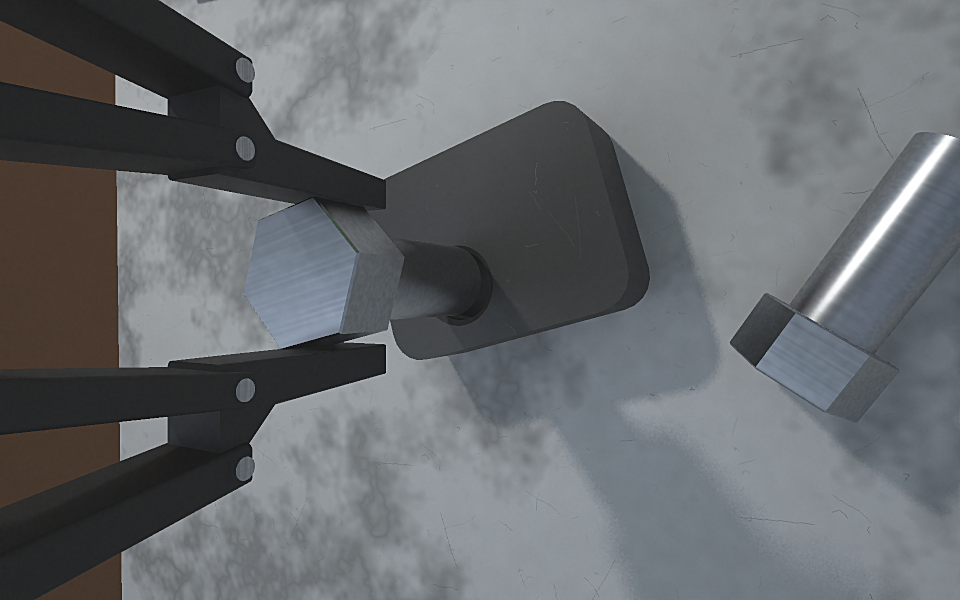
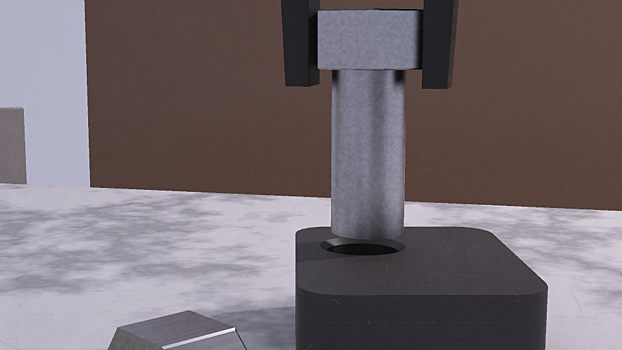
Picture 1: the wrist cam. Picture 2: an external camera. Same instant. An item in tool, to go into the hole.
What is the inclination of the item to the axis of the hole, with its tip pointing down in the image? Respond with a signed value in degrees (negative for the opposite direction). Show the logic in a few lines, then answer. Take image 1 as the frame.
Tip at [450, 280]
50 mm back along its center line: [357, 277]
If it were straight, that would be at [354, 277]
The difference has a component of 0.3 px up in the image
At about 3.66 px/mm, that's 0.3 / 3.66 = 0.1 mm
Its back end leans asin(0.1 / 50) = 0° that way
=> 0
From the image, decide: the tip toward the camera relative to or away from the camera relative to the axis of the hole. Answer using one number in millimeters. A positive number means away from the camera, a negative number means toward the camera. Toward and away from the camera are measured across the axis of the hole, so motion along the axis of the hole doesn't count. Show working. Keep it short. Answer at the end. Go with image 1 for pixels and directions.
Image 1: tip at [450, 280], hole at [457, 285]
Image 2: tip at [367, 231], hole at [362, 245]
Let g be the gap along the axis, d the offset away from image 1's camera, and s the offset downward in image 1
s ≈ -1.6 mm
In image 1 it looks 2.5 mm out along the axis: 0.51 g + 0.86 d + 0.01 s = 2.5
In image 2 it looks 4.9 mm out along the axis: 0.98 g + 0.21 d + 0.05 s = 4.9
Solving: g = 5.1 mm, d = -0.1 mm
=> -0.1
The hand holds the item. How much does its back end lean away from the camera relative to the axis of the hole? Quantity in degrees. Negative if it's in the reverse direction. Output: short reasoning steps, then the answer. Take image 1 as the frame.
Tip at [450, 280]
50 mm back along its center line: [357, 277]
If it were straight, that would be at [354, 277]
The difference has a component of 2.4 px toward the camera
At about 2.85 px/mm, that's 2.4 / 2.85 = 0.8 mm
Its back end leans asin(0.8 / 50) = 1° that way, so its tip points away from the camera
=> -1
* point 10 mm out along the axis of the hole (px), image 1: [442, 285]
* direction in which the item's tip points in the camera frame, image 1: [0.47, 0.00, 0.88]
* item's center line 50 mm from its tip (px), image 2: [369, 80]
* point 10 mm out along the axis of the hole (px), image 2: [362, 216]
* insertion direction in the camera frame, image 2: [-0.01, 0.99, 0.14]
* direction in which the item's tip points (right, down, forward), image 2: [0.00, 0.99, 0.16]
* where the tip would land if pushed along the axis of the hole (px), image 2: [367, 246]
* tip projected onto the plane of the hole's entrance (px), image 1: [457, 281]
